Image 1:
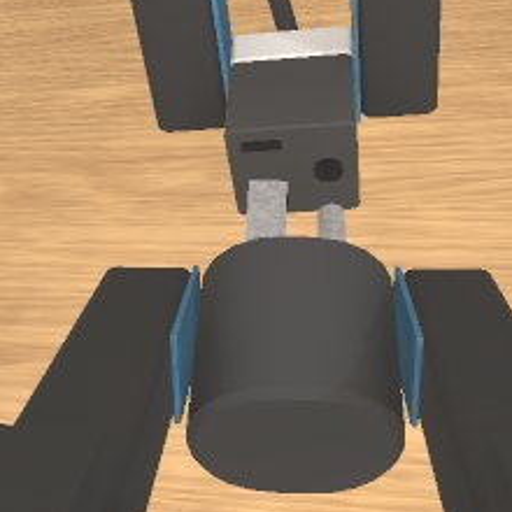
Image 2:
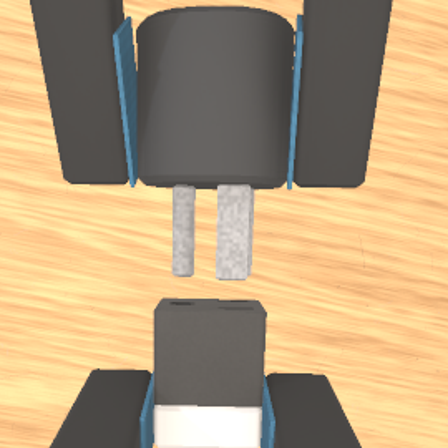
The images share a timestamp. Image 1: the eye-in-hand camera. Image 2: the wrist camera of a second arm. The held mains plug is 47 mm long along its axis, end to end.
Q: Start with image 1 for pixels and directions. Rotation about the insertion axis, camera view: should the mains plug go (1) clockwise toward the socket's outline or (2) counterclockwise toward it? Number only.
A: 2
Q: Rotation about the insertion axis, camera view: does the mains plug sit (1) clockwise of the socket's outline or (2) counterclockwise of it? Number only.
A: 1
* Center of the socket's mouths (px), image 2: (210, 304)
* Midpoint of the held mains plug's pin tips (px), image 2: (210, 277)
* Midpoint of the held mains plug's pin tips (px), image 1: (296, 210)
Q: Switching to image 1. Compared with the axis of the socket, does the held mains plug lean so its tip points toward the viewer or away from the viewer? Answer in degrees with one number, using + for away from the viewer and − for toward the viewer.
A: 0
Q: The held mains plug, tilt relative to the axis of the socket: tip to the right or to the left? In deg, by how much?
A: 0 deg
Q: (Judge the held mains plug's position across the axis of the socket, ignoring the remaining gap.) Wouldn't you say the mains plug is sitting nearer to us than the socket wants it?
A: No
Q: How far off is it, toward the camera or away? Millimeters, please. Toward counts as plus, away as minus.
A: -4.1 mm
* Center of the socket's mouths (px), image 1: (294, 172)
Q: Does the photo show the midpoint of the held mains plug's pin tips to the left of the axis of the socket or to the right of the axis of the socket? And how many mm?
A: 0.5 mm right
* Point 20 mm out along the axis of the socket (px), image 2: (212, 203)
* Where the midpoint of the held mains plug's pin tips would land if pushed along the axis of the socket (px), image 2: (209, 301)
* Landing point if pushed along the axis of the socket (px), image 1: (297, 190)
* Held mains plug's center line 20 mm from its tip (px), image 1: (296, 299)
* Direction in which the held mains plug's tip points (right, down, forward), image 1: [0.04, -0.77, 0.64]
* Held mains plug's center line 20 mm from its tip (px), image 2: (212, 177)
